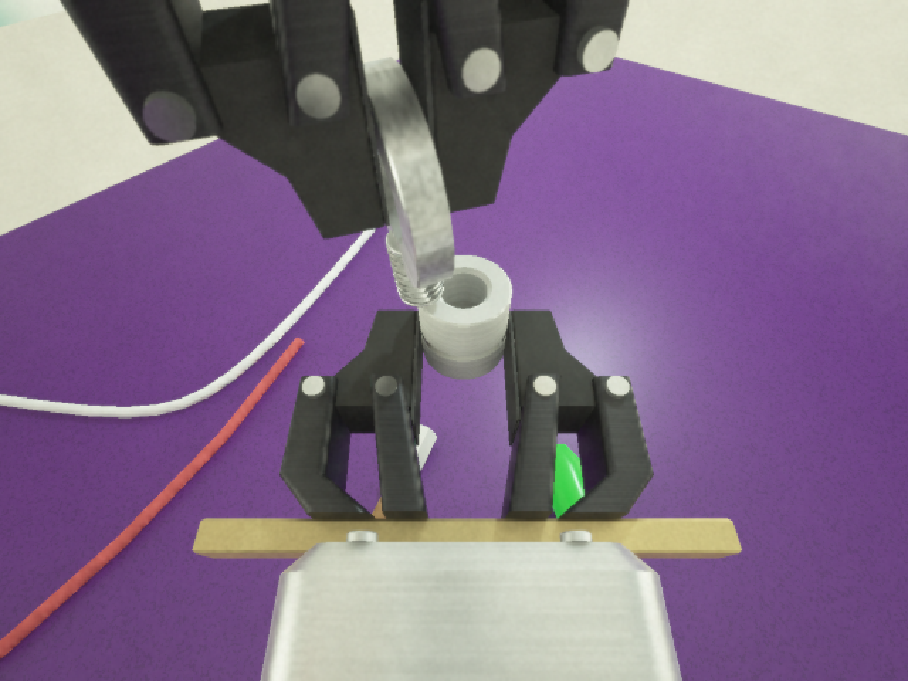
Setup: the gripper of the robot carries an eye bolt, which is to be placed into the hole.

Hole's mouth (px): [463, 287]
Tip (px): [421, 290]
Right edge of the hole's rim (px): [487, 286]
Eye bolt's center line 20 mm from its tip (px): [407, 215]
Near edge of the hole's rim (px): [465, 305]
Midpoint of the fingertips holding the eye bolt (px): [400, 190]
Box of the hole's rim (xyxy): [440, 270, 487, 305]
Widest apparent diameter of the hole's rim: 48 px
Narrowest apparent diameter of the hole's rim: 35 px
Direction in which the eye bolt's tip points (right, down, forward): [0.07, 0.57, 0.82]
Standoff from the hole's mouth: 2 mm
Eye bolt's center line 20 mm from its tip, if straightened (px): [413, 215]
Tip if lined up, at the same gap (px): [463, 281]
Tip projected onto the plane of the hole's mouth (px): [422, 296]

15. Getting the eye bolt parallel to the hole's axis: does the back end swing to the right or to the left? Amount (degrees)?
Right, 3.1 degrees

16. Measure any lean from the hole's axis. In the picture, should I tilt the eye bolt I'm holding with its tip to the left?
Yes

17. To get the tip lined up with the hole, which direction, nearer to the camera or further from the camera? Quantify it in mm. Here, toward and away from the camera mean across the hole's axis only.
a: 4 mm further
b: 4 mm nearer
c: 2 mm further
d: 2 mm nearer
c

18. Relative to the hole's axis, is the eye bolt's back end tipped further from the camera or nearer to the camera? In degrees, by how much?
Nearer, 0.1 degrees
